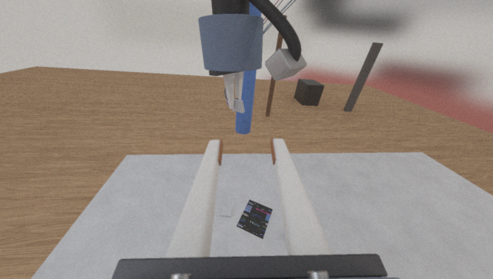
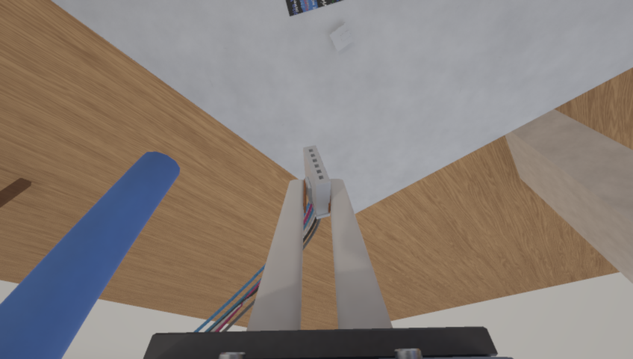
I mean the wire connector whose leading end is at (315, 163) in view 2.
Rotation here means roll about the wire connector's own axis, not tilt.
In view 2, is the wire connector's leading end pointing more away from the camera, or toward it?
Toward
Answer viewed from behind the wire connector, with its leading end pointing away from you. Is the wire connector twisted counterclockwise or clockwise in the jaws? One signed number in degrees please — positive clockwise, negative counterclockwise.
14
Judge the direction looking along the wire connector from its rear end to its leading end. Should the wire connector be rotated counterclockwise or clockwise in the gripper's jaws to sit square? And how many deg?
14° counterclockwise
